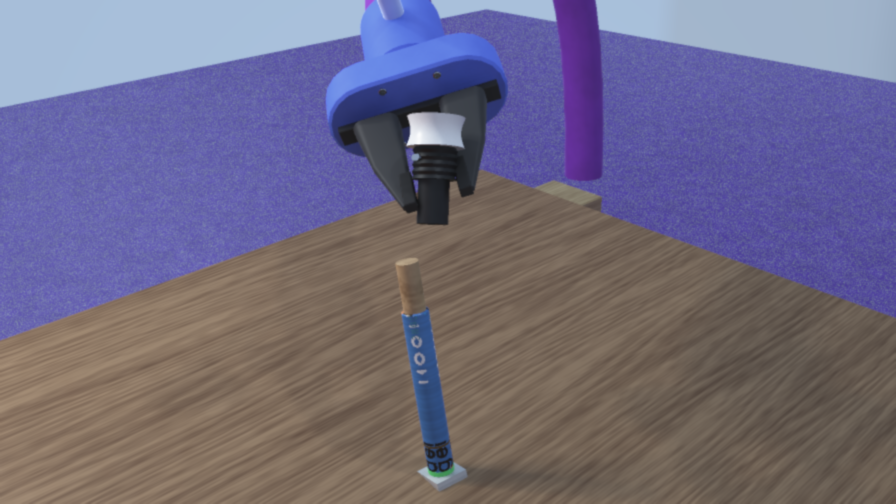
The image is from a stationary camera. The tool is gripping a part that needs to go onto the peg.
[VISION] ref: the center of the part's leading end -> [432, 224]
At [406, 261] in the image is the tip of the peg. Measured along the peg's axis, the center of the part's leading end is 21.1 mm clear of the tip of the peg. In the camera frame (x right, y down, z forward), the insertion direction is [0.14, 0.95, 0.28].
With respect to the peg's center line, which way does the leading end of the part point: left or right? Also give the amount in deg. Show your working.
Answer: Leading end at [432, 224]
50 mm back along its center line: [435, 134]
If it were straight, that would be at [418, 135]
The difference has a component of 17.8 px right
At about 1.82 px/mm, that's 17.8 / 1.82 = 9.8 mm
Its tail end leans asin(9.8 / 50) = 11° that way, so its leading end points left
Answer: 11° left

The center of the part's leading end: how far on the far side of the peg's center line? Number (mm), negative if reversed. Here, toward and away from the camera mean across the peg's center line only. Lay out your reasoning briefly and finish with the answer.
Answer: Leading end at [432, 224], peg at [406, 261]
Gap along the axis ≈ 21.1 mm
Pushed straight on, it lands at [437, 260]
Its miss has a component of 3.8 px to the near side
Scale that way ≈ 0.51 px/mm
Offset = 3.8 / 0.51 = 7.5 mm
Answer: -7.5

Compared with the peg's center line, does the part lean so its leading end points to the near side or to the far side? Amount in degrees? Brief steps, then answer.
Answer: If it were straight, the part would be seen about 76° from end-on
It's seen about 92° from end-on
Its tail end leans 92 - 76 = 16° to the far side, so its leading end points to the near side
Answer: 16° to the near side

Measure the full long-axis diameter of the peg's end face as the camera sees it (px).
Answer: 23

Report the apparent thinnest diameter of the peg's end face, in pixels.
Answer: 7

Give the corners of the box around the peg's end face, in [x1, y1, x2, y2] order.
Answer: [395, 257, 418, 265]

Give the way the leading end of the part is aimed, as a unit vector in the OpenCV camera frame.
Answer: [-0.04, 1.00, 0.00]

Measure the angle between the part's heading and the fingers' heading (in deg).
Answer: 45

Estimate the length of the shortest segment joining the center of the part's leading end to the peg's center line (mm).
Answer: 19.1
